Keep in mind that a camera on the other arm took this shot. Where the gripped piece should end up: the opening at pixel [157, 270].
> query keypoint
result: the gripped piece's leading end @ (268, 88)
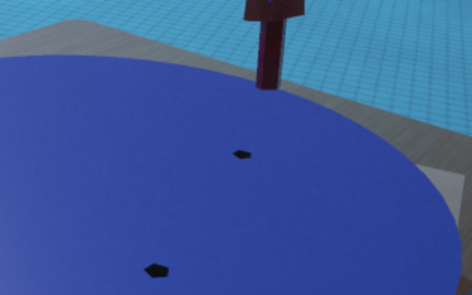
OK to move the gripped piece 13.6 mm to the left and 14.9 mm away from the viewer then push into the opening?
Not yet. That move goes the wrong way. Swing the gripped piece's rear end 7 degrees to the right and 9 degrees toward the viewer, pivoting on its tip. Turn it 18 degrees anticlockwise, as seen from its rear end. Move the gripped piece 13.6 mm to the left and 14.9 mm toward the viewer. Then push it straight in.
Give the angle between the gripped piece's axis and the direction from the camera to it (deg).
80 degrees
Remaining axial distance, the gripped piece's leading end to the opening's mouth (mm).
28.4 mm
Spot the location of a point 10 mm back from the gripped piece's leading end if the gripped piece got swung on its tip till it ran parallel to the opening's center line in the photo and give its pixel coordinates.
(282, 21)
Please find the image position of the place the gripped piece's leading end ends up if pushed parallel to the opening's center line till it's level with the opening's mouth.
(236, 238)
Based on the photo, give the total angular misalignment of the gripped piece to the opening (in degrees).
11 degrees
